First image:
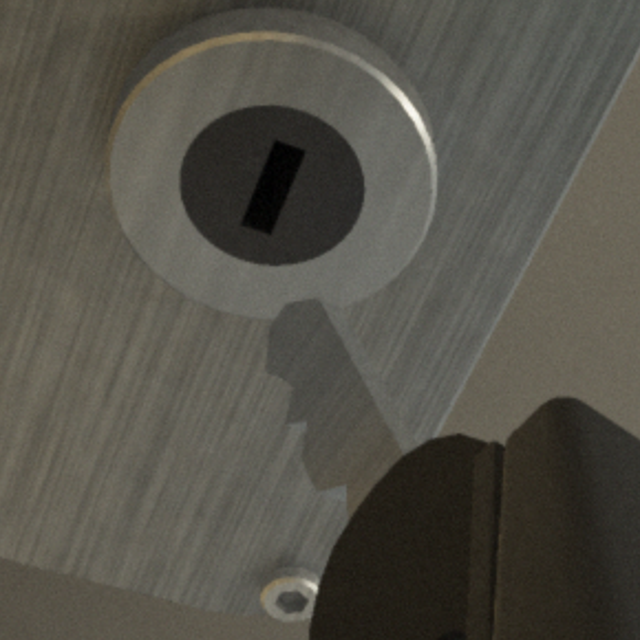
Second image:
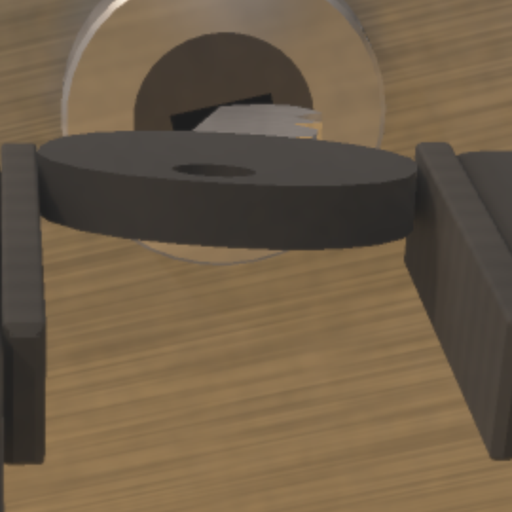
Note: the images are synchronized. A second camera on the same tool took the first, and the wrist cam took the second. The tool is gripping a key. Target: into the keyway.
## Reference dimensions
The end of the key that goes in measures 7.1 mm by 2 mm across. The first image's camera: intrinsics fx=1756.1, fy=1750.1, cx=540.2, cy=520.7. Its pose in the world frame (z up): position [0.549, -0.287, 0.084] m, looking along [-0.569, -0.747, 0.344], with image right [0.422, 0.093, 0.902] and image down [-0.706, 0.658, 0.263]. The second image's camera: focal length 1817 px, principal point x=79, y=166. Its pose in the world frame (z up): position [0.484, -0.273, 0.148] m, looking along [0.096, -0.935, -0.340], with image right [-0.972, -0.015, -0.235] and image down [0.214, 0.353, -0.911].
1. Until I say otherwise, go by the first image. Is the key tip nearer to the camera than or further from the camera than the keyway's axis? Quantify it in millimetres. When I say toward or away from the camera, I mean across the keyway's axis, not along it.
Further, 4 mm
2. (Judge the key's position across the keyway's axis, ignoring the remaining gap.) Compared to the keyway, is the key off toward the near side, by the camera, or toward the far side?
Toward the far side, 4 mm.
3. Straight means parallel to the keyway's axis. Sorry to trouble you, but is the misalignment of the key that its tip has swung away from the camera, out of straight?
Yes
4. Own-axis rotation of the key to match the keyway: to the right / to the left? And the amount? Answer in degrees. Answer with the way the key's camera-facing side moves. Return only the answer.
Left, 15°
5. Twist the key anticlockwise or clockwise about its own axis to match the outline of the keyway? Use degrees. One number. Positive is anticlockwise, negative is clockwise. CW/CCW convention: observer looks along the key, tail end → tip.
+15
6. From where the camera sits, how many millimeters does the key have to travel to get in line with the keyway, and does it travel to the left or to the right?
1 mm, to the left
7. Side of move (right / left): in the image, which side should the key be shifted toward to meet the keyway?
Left
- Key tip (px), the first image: x=289, y=320
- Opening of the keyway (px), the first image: x=272, y=188
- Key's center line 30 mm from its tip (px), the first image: x=432, y=600
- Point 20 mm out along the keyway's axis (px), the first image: x=266, y=351
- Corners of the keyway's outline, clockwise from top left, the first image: x=274, y=139, x=306, y=150, x=270, y=234, x=239, y=224
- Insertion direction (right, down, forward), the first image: [-0.09, -0.66, 0.75]
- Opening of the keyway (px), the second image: x=223, y=119
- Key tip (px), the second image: x=278, y=119
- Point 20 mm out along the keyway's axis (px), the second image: x=242, y=224
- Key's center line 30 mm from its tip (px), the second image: x=227, y=183
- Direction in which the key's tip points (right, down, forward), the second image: [0.19, -0.13, 0.97]
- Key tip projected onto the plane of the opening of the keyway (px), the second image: x=266, y=73
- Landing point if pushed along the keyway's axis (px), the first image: x=291, y=241
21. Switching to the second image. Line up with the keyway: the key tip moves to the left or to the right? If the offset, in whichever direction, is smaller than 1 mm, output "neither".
Left
